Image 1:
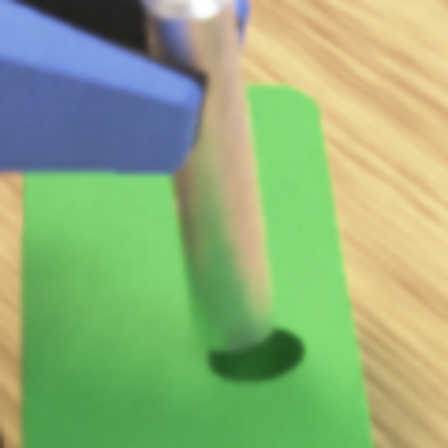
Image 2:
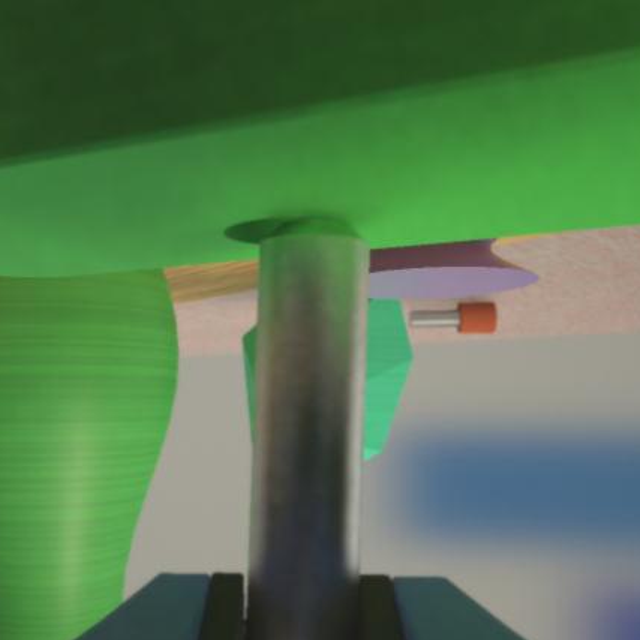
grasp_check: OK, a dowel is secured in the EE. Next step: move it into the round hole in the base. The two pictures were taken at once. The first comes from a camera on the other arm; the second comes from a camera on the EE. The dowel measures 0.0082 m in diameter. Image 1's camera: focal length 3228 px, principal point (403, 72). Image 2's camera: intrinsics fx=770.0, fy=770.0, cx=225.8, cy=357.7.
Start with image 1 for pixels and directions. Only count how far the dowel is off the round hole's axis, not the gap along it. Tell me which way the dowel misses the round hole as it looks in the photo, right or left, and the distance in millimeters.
Left, 1.8 millimeters
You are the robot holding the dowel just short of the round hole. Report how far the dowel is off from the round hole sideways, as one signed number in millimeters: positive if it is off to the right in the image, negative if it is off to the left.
-1.8 mm
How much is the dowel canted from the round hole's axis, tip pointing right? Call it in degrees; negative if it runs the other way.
0
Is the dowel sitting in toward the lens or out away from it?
out
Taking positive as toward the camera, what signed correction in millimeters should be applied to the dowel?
+3.1 mm
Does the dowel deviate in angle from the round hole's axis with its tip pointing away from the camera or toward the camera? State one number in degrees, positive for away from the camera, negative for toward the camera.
3
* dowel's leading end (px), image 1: (235, 336)
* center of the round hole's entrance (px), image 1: (256, 354)
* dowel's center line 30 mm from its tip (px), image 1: (200, 80)
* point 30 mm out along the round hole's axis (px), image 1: (223, 88)
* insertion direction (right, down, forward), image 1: [0.08, 0.87, 0.49]
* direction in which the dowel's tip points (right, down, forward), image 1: [0.08, 0.84, 0.53]
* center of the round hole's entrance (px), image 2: (284, 232)
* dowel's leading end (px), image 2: (314, 227)
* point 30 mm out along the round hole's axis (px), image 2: (288, 617)
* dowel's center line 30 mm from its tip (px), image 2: (301, 631)
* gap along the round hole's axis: 0.3 mm
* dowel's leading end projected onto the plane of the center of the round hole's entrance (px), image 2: (314, 223)
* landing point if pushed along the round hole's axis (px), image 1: (235, 338)
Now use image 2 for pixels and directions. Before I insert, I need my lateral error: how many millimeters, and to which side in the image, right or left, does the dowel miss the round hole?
2.3 mm, right
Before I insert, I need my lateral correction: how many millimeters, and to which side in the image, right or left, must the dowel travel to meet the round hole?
2.3 mm, left
